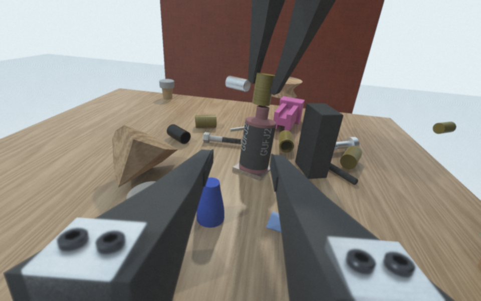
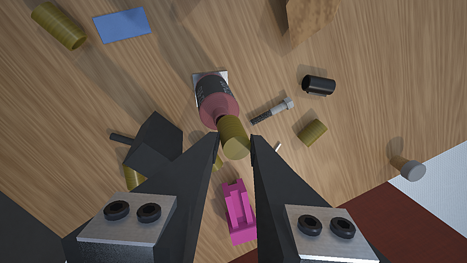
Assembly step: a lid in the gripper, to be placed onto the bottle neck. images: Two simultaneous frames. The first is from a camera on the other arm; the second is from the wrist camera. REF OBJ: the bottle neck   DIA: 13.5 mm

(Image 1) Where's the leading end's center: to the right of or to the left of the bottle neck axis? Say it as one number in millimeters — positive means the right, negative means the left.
-3
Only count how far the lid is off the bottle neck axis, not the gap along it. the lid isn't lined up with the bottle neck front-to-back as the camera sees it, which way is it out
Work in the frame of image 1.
back, away from the camera
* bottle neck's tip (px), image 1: [263, 106]
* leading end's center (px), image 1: [261, 104]
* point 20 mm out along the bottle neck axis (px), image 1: [266, 87]
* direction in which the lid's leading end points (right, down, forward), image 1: [-0.14, 0.92, 0.36]
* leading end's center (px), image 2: [228, 125]
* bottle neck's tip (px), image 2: [222, 121]
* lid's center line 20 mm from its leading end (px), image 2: [234, 139]
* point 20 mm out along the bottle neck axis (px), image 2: [227, 135]
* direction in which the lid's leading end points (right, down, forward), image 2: [-0.20, -0.51, 0.84]
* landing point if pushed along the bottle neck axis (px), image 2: [228, 124]
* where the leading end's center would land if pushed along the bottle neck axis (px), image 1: [260, 105]
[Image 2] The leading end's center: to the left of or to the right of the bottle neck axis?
right
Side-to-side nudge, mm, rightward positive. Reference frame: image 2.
-3 mm
